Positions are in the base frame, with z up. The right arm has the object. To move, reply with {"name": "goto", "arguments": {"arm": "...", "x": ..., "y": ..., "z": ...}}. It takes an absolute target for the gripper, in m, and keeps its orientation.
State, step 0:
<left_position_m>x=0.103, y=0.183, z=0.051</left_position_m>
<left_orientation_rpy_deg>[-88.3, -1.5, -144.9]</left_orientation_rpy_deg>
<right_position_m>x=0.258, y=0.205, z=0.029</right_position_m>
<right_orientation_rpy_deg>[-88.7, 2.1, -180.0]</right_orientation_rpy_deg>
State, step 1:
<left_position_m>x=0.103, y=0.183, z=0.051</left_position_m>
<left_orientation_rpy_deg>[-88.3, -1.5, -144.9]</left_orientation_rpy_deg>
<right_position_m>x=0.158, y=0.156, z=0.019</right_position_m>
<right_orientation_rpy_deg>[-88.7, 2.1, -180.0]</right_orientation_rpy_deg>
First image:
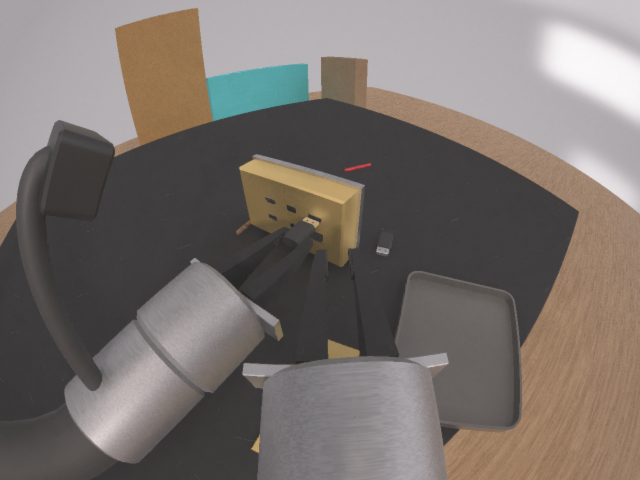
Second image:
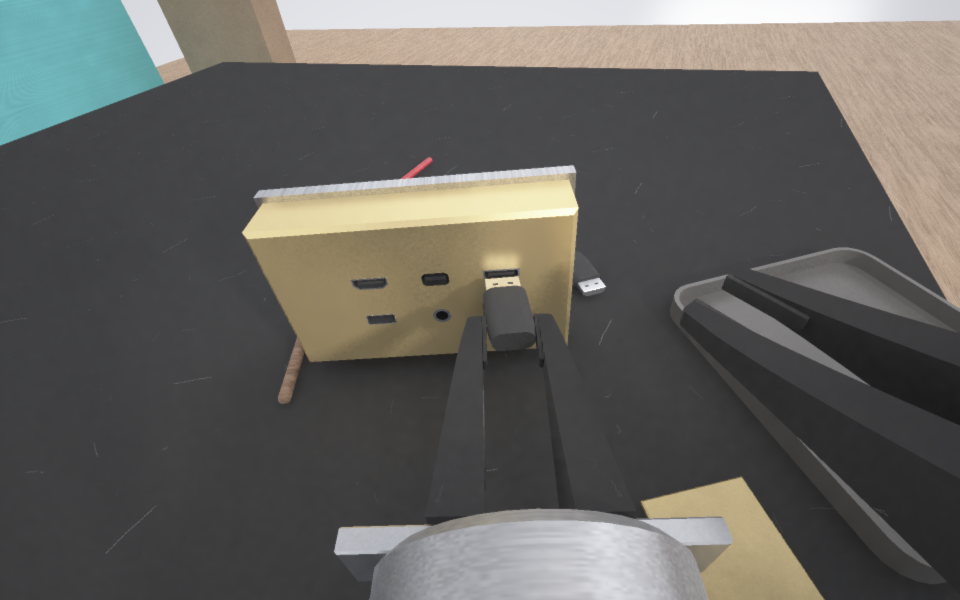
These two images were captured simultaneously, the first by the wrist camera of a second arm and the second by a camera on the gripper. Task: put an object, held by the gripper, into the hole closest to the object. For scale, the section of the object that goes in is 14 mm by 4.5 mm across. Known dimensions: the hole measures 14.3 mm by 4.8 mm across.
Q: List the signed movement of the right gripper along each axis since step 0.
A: x=-0.100, y=-0.049, z=-0.010

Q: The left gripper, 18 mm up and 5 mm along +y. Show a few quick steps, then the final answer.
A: Now at x=0.103, y=0.183, z=0.051
Move by x=0.000, y=0.005, z=0.018
x: 0.103 + 0.000 = 0.103
y: 0.183 + 0.005 = 0.188
z: 0.051 + 0.018 = 0.069
Answer: {"name": "goto", "arguments": {"arm": "left", "x": 0.103, "y": 0.188, "z": 0.069}}
